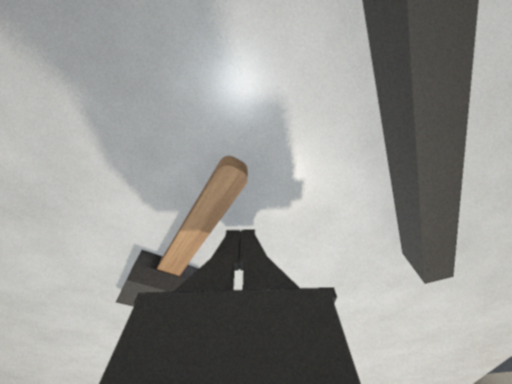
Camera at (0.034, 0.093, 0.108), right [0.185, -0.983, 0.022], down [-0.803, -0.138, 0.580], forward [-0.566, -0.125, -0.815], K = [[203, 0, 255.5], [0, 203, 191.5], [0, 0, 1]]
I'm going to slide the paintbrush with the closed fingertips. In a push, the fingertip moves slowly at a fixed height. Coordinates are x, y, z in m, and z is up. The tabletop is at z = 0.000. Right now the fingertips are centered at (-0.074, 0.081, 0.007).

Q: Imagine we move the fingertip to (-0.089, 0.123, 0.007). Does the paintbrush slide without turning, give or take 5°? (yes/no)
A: no
